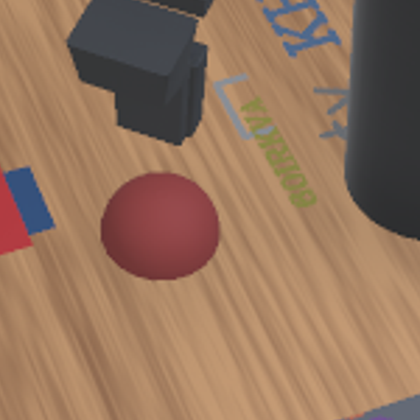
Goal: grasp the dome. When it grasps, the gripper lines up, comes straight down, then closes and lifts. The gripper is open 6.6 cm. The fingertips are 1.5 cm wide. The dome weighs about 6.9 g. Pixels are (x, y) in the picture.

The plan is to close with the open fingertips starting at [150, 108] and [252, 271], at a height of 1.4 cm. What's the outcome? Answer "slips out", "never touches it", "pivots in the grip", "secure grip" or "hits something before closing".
slips out
